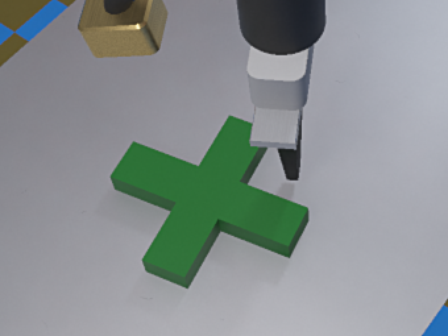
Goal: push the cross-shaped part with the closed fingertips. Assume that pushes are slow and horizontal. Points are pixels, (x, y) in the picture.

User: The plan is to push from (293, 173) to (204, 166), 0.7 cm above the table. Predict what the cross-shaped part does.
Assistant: It slides, and turns counterclockwise by about 30° (seen from above).

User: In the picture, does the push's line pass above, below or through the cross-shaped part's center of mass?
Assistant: Above it

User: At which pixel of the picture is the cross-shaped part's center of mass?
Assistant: (209, 198)

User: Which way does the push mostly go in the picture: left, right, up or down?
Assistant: left
